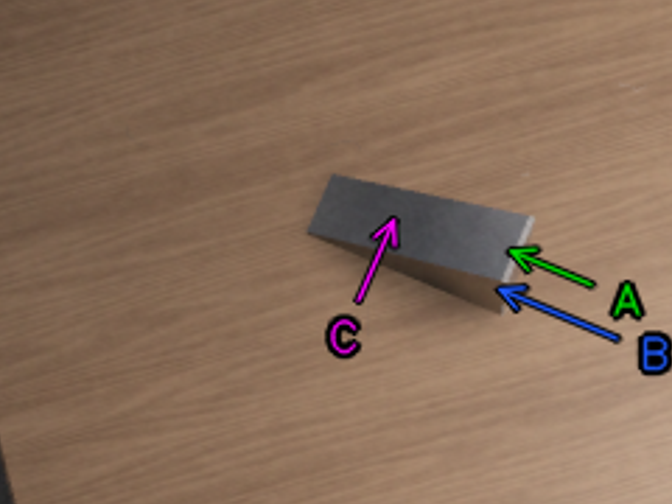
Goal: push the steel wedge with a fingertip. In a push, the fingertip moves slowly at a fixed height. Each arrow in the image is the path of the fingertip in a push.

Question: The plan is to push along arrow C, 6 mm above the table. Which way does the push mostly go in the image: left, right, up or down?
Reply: up

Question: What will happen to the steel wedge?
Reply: It slides, and turns clockwise by about 30° (seen from above).
